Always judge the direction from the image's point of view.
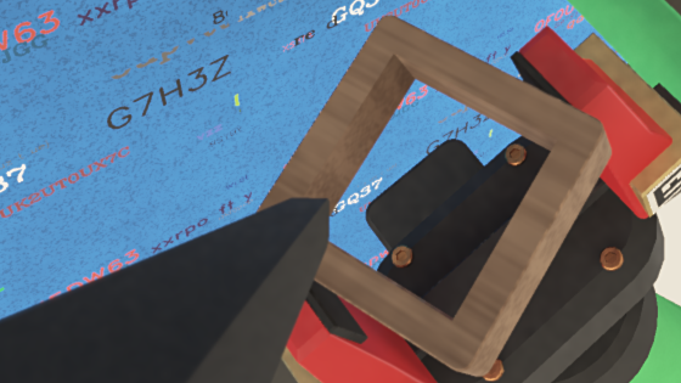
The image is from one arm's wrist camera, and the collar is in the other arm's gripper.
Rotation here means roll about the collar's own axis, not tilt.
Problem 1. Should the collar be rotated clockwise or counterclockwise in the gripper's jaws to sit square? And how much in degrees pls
Clockwise, 18 deg
